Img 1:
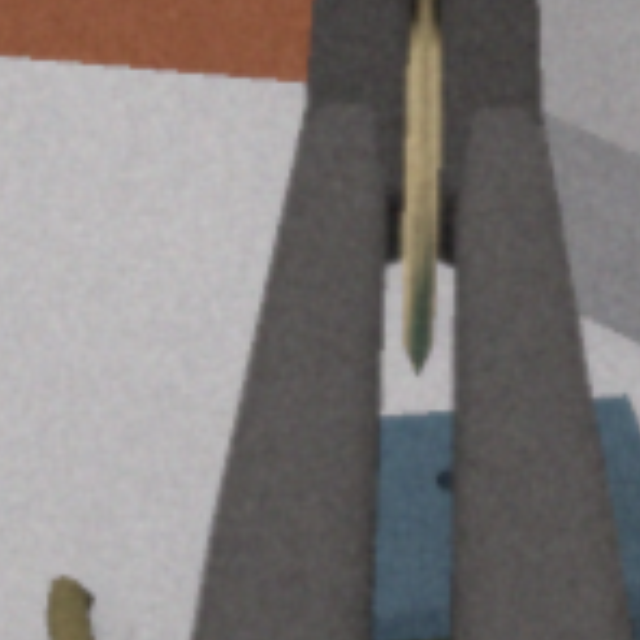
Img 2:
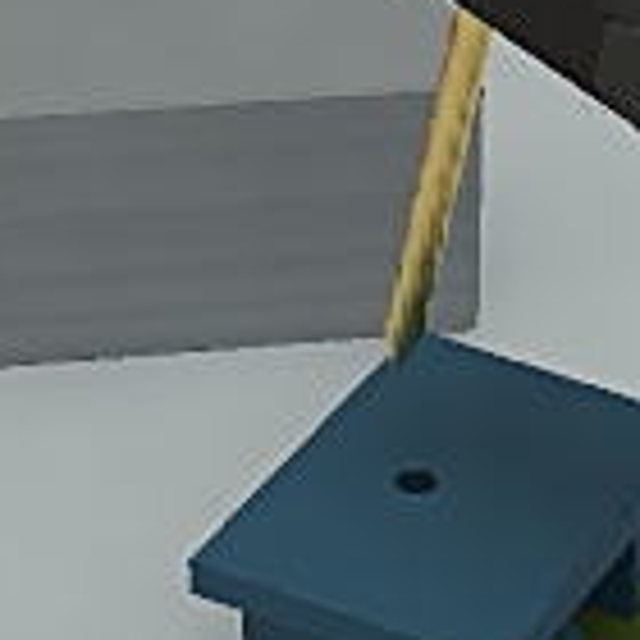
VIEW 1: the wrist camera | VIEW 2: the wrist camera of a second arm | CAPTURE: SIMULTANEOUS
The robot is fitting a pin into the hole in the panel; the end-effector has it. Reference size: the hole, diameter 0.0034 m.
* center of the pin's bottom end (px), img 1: [417, 374]
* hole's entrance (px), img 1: [454, 478]
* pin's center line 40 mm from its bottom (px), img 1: [425, 40]
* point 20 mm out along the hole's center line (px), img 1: [461, 301]
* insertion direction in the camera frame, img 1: [-0.03, 0.88, 0.48]
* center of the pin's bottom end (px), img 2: [395, 370]
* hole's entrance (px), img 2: [416, 479]
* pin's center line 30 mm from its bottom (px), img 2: [466, 55]
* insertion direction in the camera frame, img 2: [-0.08, 0.70, 0.70]
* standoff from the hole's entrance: 13 mm
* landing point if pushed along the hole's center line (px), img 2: [395, 504]
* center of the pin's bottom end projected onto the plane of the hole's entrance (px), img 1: [414, 483]

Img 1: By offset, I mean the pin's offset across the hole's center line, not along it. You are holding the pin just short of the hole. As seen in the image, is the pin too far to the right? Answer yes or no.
No

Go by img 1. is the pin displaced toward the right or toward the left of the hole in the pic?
toward the left

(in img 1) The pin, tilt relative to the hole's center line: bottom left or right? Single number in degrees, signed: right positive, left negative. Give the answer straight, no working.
0

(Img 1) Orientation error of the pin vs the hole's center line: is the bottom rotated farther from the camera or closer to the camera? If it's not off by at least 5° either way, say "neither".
farther
